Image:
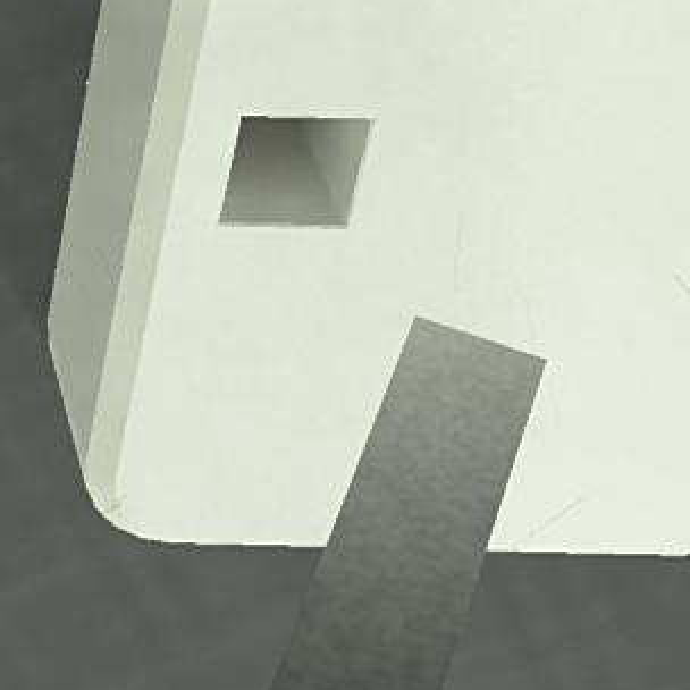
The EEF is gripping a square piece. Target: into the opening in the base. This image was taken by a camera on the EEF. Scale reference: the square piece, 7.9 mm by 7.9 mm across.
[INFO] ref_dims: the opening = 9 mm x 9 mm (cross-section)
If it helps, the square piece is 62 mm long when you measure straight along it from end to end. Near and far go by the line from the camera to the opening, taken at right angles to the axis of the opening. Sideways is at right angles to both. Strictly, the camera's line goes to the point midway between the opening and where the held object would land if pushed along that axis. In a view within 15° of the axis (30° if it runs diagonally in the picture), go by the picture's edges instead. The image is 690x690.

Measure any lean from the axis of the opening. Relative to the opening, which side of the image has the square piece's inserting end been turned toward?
Right

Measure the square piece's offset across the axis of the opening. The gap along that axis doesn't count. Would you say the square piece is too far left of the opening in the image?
No

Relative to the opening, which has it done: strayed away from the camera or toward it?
away

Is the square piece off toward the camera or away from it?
away
